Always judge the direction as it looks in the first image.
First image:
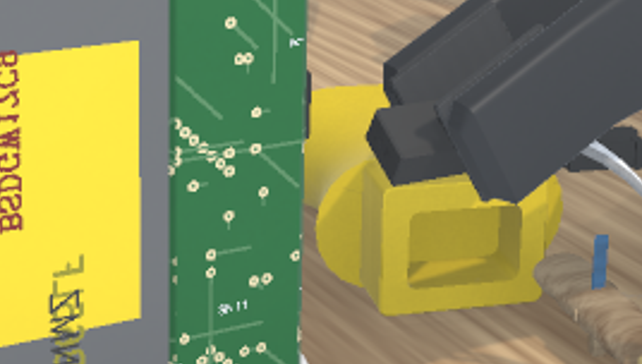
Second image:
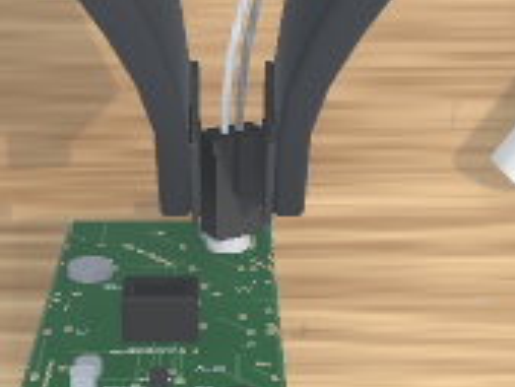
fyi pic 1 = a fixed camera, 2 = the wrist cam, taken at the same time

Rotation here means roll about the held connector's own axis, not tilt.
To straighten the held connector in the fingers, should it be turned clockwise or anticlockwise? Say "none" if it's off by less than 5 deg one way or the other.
anticlockwise
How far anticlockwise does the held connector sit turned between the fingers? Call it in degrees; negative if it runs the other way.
-30
